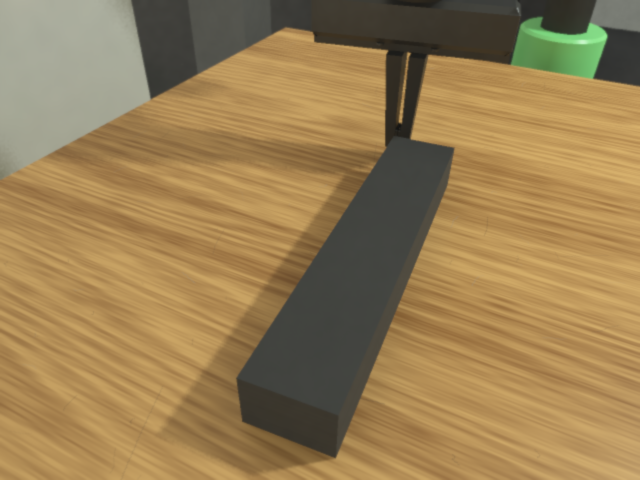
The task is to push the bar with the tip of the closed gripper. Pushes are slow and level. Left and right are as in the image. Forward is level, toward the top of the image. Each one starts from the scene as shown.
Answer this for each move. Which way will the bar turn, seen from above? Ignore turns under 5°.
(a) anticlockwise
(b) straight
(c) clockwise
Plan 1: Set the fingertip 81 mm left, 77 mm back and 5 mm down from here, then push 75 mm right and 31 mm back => c
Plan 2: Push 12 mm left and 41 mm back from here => b
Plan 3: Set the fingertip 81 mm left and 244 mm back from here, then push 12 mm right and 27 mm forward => b
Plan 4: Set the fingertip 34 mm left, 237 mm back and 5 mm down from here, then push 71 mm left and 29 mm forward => c
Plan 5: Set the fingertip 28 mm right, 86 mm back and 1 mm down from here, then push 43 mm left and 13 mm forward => a
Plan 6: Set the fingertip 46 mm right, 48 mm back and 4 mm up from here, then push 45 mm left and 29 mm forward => a
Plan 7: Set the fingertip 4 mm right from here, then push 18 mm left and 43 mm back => b
